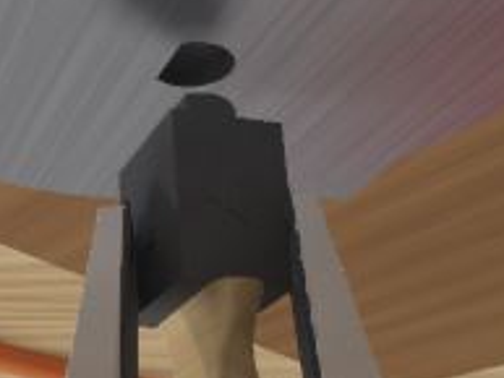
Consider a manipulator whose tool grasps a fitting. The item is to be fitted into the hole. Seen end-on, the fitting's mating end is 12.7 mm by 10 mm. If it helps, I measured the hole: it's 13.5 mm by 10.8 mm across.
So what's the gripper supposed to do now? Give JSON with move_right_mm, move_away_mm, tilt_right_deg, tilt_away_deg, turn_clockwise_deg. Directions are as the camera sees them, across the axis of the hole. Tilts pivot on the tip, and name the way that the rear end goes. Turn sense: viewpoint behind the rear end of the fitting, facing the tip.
{"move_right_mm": 0.2, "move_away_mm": 0.1, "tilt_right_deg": 0, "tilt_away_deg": 0, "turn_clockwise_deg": 0}
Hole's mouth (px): (192, 65)
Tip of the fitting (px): (194, 111)
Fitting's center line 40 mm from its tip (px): (212, 365)
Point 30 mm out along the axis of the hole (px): (204, 243)
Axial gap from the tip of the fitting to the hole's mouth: 8.3 mm
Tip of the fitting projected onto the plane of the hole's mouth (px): (191, 65)
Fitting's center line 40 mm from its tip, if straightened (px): (211, 365)
